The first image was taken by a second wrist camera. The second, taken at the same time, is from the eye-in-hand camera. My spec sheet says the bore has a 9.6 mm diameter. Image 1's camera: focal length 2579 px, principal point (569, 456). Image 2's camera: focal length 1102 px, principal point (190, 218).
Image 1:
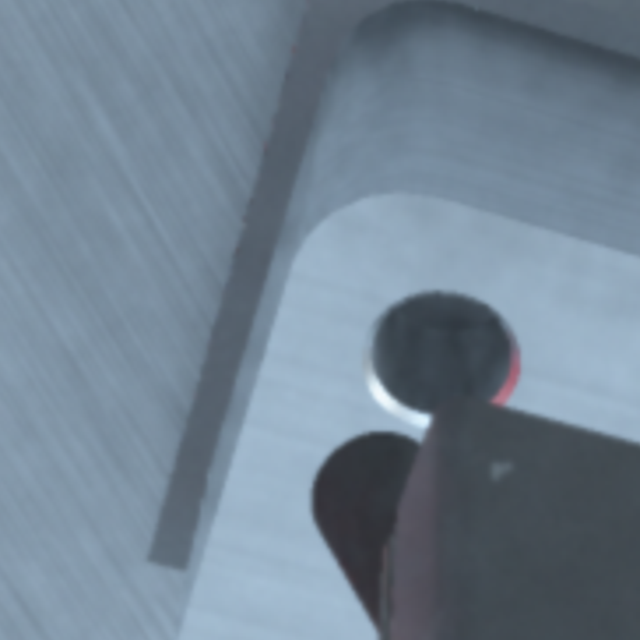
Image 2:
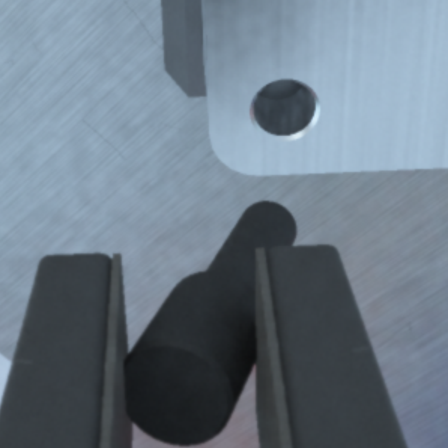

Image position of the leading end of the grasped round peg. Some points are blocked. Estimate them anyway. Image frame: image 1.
(375, 491)
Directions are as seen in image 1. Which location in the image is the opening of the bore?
(441, 361)
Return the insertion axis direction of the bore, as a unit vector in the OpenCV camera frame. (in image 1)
[0.00, -0.53, 0.85]
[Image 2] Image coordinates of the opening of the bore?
(284, 110)
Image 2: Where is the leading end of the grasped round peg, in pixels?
(269, 226)
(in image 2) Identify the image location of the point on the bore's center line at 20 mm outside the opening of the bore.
(298, 180)
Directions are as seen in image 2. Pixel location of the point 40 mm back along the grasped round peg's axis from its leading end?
(190, 365)
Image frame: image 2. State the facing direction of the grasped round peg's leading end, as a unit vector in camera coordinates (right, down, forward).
[0.27, -0.36, 0.89]
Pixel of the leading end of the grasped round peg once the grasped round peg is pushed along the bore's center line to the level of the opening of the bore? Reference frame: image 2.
(256, 136)
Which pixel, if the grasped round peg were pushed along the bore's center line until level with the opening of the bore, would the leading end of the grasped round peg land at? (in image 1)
(399, 289)
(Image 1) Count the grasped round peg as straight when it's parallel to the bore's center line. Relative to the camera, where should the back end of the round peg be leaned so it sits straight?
Away from the camera
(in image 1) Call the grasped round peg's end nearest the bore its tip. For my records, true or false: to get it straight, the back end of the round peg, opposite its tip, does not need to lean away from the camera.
False
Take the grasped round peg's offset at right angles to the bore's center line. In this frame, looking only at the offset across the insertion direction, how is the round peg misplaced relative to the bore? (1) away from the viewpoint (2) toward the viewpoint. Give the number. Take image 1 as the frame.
2
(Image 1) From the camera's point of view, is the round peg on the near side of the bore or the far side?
The near side.
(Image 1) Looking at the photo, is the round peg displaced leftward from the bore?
Yes
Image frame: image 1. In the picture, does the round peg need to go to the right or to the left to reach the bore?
It needs to go to the right.
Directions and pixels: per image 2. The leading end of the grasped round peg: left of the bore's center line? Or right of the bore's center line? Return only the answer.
left
